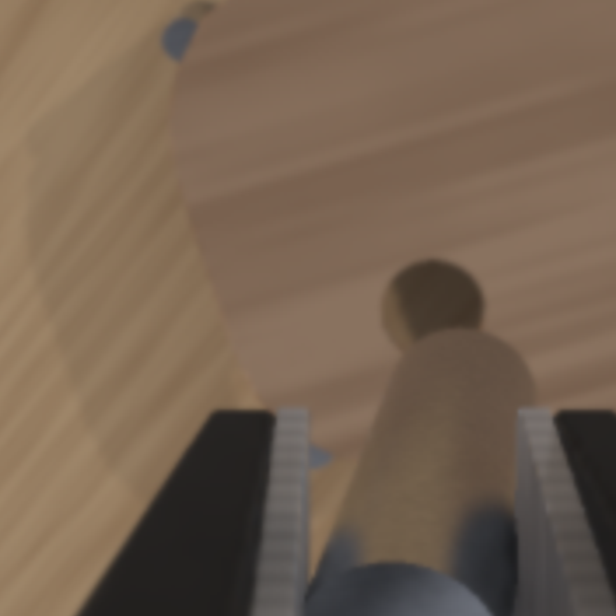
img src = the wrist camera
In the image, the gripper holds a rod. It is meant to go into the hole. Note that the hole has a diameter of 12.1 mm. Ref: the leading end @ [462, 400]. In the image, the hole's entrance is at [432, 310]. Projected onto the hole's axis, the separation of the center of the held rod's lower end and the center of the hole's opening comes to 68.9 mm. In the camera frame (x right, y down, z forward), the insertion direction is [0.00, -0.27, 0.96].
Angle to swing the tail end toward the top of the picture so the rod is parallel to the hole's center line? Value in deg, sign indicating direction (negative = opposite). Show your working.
Leading end at [462, 400]
30 mm back along its center line: [426, 543]
If it were straight, that would be at [489, 549]
The difference has a component of 4.2 px toward the top of the picture
At about 14.87 px/mm, that's 4.2 / 14.87 = 0.3 mm
Its tail end leans asin(0.3 / 30) = 1° that way, so its leading end points toward the bottom of the picture
=> -1

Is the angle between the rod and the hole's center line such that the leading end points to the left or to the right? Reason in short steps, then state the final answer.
Leading end at [462, 400]
30 mm back along its center line: [426, 543]
If it were straight, that would be at [489, 549]
The difference has a component of 63.2 px to the left
At about 15.98 px/mm, that's 63.2 / 15.98 = 4.0 mm
Its tail end leans asin(4.0 / 30) = 8° that way, so its leading end points to the right
=> Right

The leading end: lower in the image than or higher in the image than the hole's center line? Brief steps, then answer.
Leading end at [462, 400], hole at [432, 310]
Gap along the axis ≈ 68.9 mm
Pushed straight in, it lands at [426, 213]
Its miss has a component of 97.2 px toward the top of the picture
Scale that way ≈ 8.49 px/mm
Offset = 97.2 / 8.49 = 11.4 mm
=> Higher

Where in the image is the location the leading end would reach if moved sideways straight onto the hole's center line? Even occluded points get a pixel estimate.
[470, 537]

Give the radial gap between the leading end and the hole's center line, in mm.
11.5 mm
